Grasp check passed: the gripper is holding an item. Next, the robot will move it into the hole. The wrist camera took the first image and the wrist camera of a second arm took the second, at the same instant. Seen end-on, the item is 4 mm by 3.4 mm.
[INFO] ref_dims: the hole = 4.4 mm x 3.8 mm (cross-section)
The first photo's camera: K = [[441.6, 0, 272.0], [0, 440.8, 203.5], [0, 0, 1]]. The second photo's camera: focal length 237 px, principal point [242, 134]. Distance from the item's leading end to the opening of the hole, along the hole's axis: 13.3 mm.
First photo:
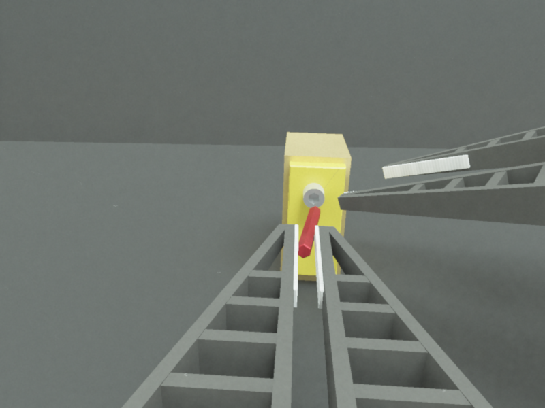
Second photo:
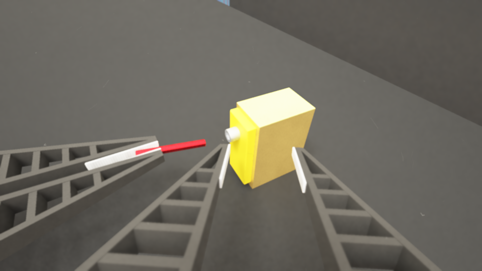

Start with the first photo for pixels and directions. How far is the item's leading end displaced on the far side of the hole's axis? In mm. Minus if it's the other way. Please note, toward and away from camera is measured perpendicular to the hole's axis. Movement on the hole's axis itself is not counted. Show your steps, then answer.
The first photo: tip at [315, 211], hole at [313, 198]
The second photo: tip at [205, 142], hole at [227, 136]
Let g be the gap along the axis, d the offset away from the first photo's camera, and s the offset to the right in the first photo
s ≈ 0.0 mm
In the first photo it looks 4.2 mm out along the axis: 0.37 g + 0.93 d = 4.2
In the second photo it looks 12.4 mm out along the axis: 0.94 g + 0.2 d - 0.26 s = 12.4
Solving: g = 13.4 mm, d = -0.8 mm
Answer: -0.8
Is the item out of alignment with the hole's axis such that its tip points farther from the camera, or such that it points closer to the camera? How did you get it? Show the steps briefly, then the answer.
Tip at [315, 211]
30 mm back along its center line: [304, 246]
If it were straight, that would be at [318, 257]
The difference has a component of 11.2 px closer to the camera
At about 3.45 px/mm, that's 11.2 / 3.45 = 3.2 mm
Its tail end leans asin(3.2 / 30) = 6° that way, so its tip points farther from the camera
Answer: farther
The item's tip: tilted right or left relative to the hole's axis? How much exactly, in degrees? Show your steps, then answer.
Tip at [315, 211]
30 mm back along its center line: [304, 246]
If it were straight, that would be at [318, 257]
The difference has a component of 12.9 px left
At about 3.92 px/mm, that's 12.9 / 3.92 = 3.3 mm
Its tail end leans asin(3.3 / 30) = 6° that way, so its tip points right
Answer: right, 6°
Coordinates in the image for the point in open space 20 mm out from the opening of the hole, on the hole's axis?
[315, 222]
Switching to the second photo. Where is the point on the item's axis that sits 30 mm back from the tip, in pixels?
[143, 153]
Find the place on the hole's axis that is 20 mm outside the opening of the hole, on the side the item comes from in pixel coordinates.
[193, 147]
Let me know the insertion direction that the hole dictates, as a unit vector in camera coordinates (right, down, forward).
[0.87, -0.30, 0.39]
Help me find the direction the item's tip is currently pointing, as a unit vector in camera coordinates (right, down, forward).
[0.92, -0.15, 0.37]
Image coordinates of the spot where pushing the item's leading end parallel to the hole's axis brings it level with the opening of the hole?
[227, 135]
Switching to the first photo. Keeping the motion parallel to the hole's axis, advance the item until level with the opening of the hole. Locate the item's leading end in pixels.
[313, 196]
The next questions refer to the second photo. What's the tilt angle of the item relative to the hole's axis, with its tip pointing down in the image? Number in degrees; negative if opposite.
9
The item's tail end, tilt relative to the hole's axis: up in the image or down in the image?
up
